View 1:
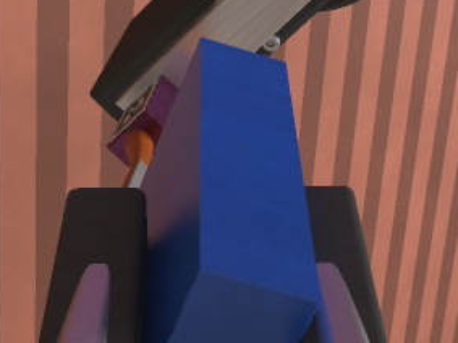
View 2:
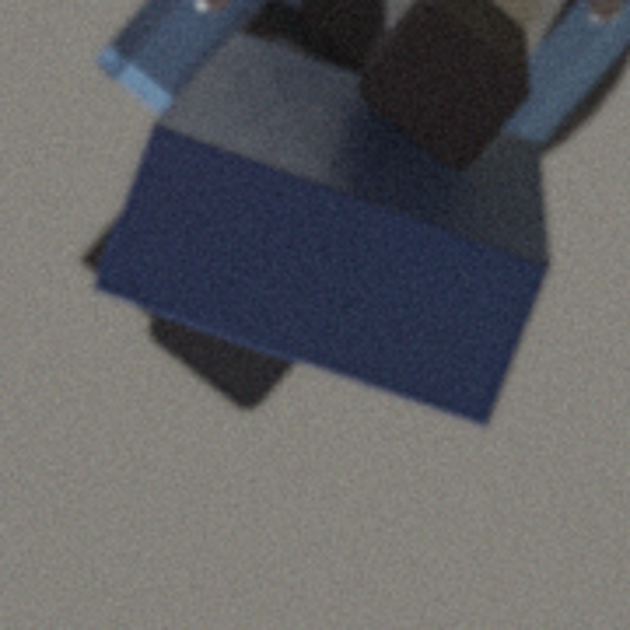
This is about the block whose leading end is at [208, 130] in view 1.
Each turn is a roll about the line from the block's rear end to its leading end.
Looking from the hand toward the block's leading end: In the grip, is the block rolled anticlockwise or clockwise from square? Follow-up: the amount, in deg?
clockwise, 19.9°
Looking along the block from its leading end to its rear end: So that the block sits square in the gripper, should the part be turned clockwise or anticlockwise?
clockwise
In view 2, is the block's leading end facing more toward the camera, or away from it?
toward
